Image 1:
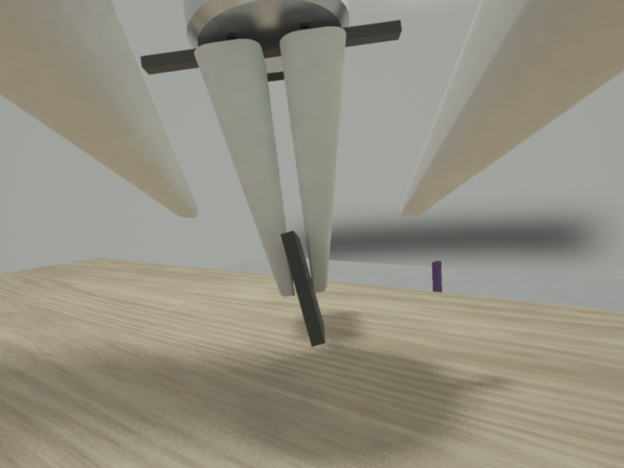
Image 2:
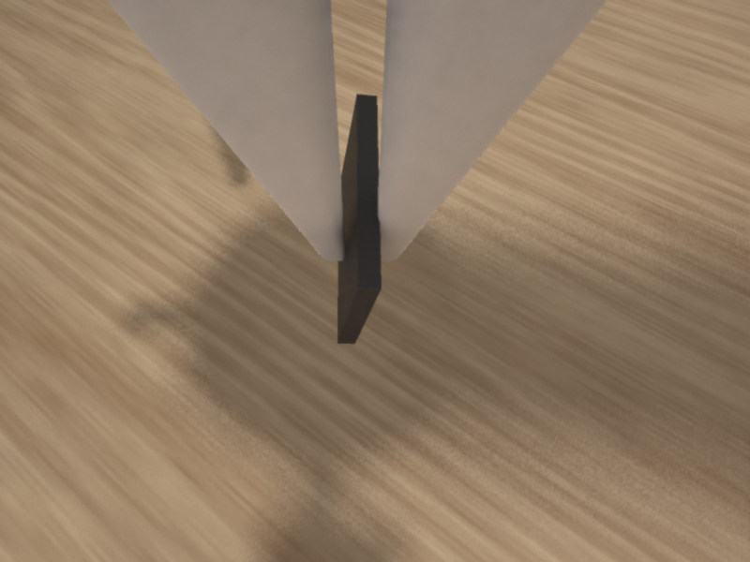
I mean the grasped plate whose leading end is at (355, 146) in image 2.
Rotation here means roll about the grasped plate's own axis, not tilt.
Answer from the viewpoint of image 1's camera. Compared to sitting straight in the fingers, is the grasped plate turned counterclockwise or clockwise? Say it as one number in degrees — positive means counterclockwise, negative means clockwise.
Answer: 8
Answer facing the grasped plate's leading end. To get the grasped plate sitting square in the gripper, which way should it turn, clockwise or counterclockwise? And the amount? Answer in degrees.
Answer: clockwise, 8°
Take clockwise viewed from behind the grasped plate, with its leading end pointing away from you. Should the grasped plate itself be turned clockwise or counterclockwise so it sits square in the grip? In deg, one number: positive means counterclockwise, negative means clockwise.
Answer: 8
